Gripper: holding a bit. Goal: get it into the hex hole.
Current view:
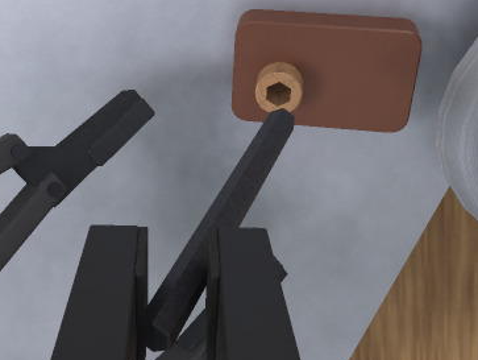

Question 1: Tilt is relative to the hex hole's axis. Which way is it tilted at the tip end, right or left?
right
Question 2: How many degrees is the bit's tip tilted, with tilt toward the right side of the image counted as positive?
13°
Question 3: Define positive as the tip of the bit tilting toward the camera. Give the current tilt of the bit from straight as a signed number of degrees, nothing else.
2
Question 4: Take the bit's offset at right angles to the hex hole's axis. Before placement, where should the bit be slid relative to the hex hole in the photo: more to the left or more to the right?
It should be slid more to the left.
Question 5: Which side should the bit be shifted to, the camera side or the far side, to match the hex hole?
The far side, 9 mm.
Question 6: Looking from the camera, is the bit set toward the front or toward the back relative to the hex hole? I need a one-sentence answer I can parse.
It is set toward the front.
